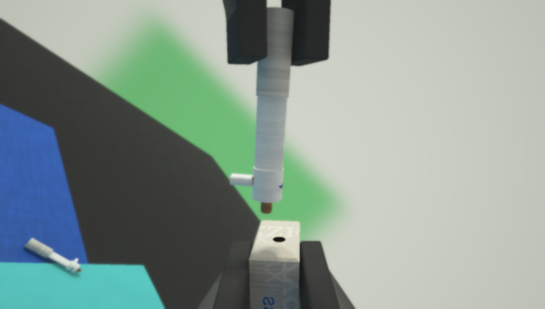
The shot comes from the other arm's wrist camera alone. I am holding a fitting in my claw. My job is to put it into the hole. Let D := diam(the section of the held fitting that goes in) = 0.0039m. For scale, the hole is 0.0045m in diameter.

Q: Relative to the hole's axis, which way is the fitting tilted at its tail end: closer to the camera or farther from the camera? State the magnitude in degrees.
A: 0 degrees

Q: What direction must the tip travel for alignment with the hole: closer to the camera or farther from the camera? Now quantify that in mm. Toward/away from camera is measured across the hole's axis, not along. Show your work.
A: Tip at [266, 211], hole at [279, 239]
Gap along the axis ≈ 11.2 mm
Pushed straight in, it lands at [266, 241]
Its miss has a component of 2.5 px closer to the camera
Scale that way ≈ 1.3 px/mm
Offset = 2.5 / 1.3 = 1.9 mm
Answer: 1.9 mm farther
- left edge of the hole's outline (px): [272, 239]
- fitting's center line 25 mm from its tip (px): [269, 140]
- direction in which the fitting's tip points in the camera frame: [-0.06, 0.97, 0.22]
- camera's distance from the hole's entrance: 11.4 cm
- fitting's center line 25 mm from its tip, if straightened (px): [265, 140]
